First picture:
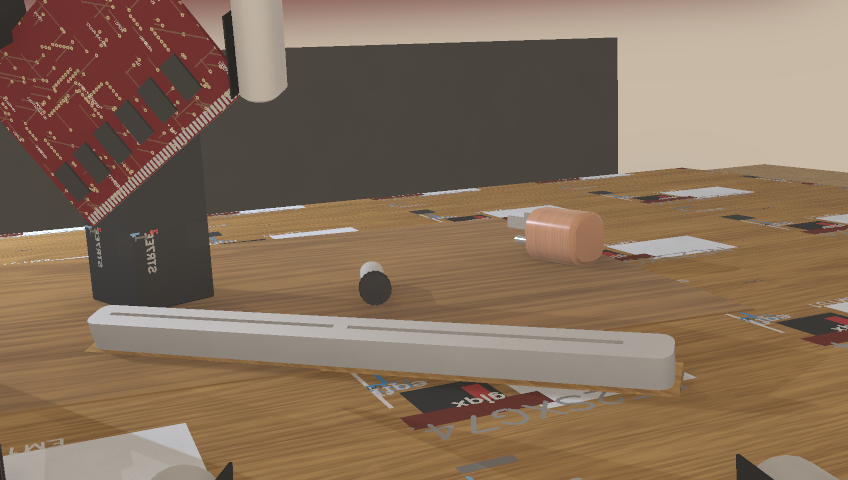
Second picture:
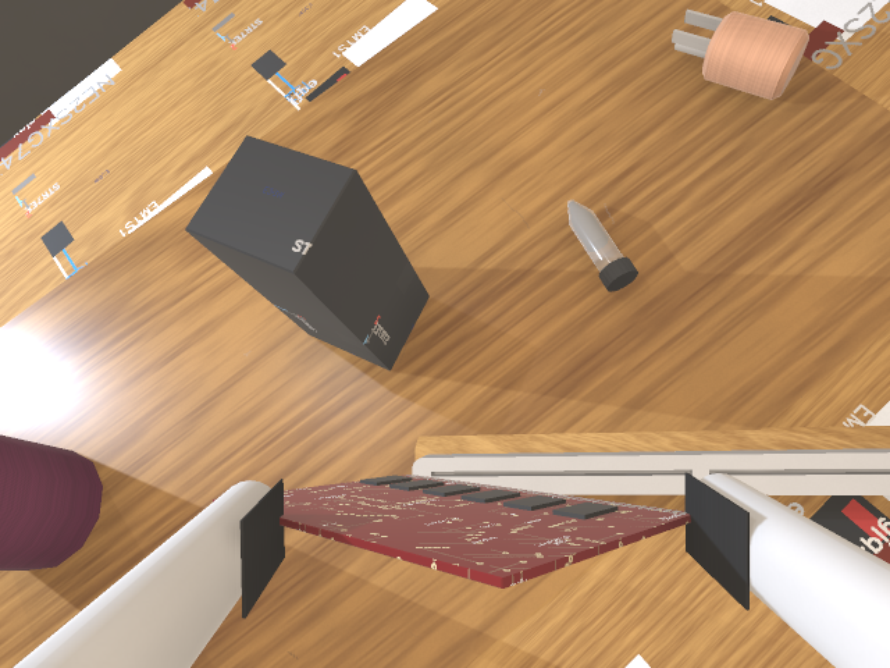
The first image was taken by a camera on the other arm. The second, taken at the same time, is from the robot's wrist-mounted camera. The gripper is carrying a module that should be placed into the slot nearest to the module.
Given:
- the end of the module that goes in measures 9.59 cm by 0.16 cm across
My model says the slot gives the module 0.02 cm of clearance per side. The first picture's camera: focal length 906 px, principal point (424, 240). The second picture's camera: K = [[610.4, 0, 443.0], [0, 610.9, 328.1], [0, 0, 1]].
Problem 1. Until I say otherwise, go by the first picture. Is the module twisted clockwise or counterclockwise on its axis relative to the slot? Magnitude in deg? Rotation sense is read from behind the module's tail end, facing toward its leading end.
clockwise, 1 degree
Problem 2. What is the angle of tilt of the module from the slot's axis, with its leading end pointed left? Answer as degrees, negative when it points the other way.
-24
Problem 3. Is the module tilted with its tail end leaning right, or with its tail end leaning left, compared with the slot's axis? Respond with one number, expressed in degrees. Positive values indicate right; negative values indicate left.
-24
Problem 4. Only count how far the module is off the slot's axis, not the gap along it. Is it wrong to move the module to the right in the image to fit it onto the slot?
No
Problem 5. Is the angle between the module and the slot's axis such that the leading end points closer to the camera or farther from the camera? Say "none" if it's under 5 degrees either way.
closer
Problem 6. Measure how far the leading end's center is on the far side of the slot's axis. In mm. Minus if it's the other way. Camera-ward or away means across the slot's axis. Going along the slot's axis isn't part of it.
6.6
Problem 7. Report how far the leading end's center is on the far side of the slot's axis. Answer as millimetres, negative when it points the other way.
6.6
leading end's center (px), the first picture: (165, 162)
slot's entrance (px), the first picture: (216, 319)
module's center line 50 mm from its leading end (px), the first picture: (69, 47)
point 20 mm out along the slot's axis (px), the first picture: (203, 272)
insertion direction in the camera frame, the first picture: [0.14, 0.89, 0.43]
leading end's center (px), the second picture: (525, 492)
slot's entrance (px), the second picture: (555, 473)
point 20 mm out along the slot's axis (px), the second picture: (553, 482)
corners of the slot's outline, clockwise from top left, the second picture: (436, 471), (685, 469), (686, 475), (436, 476)
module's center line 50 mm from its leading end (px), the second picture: (386, 518)
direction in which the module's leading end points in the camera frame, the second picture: [0.71, 0.07, 0.70]
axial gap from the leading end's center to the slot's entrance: 61.9 mm
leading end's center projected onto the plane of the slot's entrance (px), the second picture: (539, 463)
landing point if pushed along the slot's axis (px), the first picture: (207, 313)
